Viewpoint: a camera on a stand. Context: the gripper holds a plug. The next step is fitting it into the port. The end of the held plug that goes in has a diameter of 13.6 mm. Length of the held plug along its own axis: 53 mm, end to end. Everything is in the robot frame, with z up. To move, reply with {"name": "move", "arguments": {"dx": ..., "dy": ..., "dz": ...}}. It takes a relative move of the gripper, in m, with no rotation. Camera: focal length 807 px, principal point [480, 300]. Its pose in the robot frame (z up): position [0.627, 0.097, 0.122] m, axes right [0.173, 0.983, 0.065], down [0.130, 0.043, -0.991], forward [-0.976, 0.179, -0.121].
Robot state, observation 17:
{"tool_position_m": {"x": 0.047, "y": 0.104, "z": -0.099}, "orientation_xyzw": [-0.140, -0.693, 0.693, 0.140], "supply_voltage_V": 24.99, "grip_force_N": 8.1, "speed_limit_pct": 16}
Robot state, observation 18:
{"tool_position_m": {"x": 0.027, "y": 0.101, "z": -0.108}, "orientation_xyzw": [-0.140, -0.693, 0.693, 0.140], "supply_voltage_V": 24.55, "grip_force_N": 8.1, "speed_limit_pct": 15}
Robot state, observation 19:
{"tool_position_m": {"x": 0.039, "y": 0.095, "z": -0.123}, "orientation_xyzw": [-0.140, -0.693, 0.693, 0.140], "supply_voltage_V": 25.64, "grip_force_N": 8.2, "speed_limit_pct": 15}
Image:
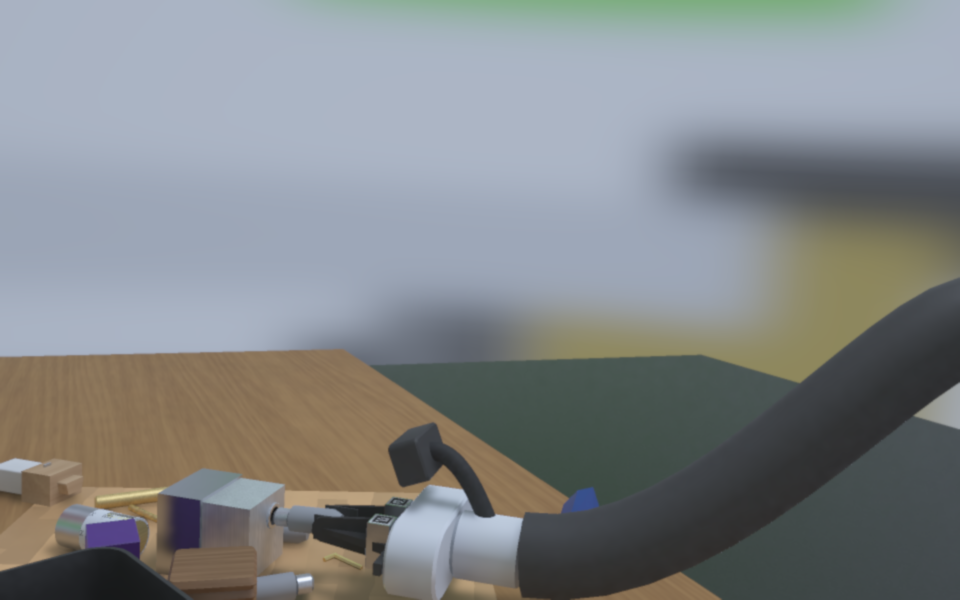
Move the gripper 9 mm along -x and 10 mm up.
{"name": "move", "arguments": {"dx": -0.009, "dy": 0.000, "dz": 0.010}}
